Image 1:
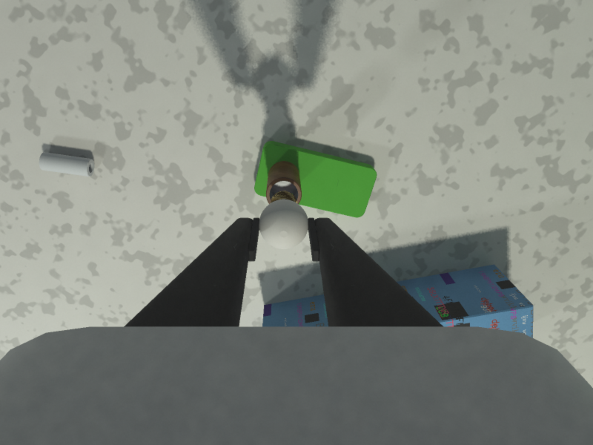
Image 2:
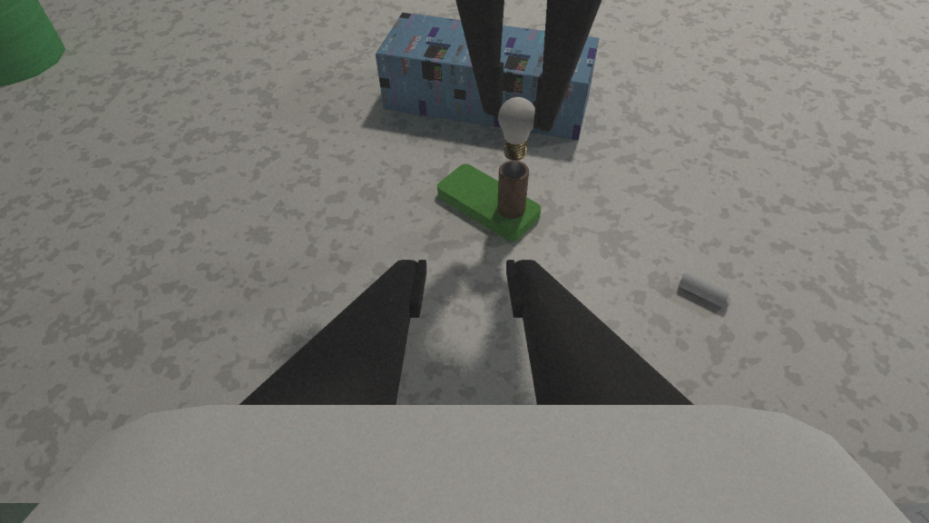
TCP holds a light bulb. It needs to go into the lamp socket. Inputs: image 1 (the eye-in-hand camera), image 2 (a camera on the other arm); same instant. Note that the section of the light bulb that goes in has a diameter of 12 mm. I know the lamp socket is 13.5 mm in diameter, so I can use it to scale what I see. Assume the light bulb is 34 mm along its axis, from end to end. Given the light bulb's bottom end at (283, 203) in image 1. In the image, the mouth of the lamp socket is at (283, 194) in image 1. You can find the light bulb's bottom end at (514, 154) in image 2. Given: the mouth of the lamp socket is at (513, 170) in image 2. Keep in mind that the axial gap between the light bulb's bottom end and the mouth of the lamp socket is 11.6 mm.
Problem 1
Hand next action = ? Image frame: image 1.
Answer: It's lined up and straight, so push it straight in.
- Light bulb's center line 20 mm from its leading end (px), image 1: (283, 219)
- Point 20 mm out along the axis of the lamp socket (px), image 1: (283, 209)
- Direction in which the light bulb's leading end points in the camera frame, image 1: [0.00, -0.37, 0.93]
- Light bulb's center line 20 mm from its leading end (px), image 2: (516, 124)
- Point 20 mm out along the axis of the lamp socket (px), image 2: (515, 142)
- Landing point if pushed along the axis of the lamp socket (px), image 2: (513, 170)
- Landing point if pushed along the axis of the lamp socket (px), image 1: (283, 194)
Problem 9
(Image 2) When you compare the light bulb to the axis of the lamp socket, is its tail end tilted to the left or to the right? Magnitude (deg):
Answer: 0 degrees
